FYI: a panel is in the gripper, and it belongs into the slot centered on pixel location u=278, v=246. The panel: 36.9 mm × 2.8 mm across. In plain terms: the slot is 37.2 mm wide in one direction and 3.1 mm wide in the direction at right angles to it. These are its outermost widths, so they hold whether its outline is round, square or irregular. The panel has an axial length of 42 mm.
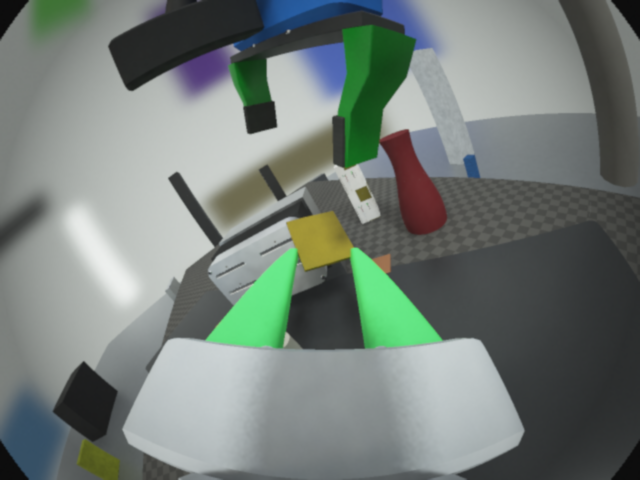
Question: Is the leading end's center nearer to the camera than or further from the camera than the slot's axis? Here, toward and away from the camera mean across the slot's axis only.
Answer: nearer
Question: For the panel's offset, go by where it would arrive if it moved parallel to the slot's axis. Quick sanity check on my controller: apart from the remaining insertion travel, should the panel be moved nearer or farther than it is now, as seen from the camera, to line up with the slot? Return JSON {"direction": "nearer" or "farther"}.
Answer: {"direction": "farther"}
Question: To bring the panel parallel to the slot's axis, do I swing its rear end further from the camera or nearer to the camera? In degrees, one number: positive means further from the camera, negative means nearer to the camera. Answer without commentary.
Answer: -20.2
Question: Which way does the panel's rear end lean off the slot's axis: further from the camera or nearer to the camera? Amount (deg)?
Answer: further, 20.2 deg
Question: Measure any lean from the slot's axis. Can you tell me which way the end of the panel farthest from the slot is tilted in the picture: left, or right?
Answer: Right
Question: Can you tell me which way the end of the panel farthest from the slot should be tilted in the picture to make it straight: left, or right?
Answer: Left
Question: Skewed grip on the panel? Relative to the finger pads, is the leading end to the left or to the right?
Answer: left
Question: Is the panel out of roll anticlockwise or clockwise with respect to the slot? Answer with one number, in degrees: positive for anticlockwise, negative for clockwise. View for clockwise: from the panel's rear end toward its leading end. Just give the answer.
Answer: -27.7
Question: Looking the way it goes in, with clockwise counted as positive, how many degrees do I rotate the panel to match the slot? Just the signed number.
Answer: -27.7
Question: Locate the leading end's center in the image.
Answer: (309, 217)
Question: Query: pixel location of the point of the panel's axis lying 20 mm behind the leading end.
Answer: (319, 237)
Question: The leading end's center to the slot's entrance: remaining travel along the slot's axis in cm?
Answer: 0.74 cm
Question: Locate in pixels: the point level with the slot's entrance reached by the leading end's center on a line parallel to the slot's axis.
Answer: (310, 213)
